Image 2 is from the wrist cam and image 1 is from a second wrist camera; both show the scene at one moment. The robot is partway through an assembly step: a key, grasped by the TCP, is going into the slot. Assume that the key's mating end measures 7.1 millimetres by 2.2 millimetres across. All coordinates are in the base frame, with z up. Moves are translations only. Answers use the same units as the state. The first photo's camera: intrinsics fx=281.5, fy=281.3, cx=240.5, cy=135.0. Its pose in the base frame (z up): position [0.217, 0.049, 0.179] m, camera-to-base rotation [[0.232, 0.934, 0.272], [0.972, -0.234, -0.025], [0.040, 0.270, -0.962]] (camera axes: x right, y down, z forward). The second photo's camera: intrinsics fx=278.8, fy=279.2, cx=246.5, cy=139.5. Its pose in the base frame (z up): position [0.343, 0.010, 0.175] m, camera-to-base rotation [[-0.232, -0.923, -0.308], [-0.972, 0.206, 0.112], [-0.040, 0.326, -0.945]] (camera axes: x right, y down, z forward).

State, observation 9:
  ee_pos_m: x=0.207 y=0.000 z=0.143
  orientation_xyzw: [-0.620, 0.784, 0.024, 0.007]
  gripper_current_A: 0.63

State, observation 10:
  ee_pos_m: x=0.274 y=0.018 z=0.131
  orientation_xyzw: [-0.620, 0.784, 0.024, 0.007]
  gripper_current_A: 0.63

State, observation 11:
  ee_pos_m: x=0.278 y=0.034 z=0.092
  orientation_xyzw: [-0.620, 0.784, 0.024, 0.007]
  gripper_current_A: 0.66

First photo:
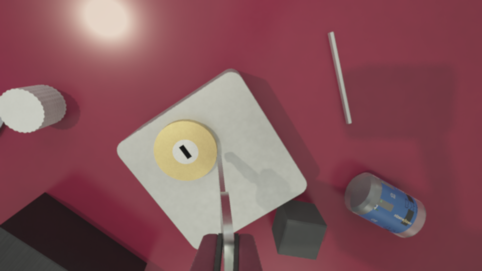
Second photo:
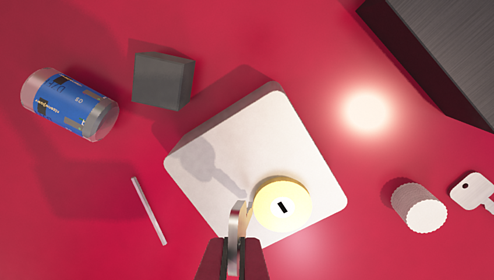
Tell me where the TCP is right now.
x=0.278 y=0.034 z=0.092

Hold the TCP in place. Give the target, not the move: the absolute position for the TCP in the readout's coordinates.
x=0.278 y=0.034 z=0.092

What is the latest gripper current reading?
0.66 A

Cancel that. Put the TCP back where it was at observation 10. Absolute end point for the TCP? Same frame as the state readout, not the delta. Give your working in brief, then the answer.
Now at x=0.278 y=0.034 z=0.092
Move by x=-0.004 y=-0.016 z=0.039
x: 0.278 - 0.004 = 0.274
y: 0.034 - 0.016 = 0.018
z: 0.092 + 0.039 = 0.131
Final answer: x=0.274 y=0.018 z=0.131
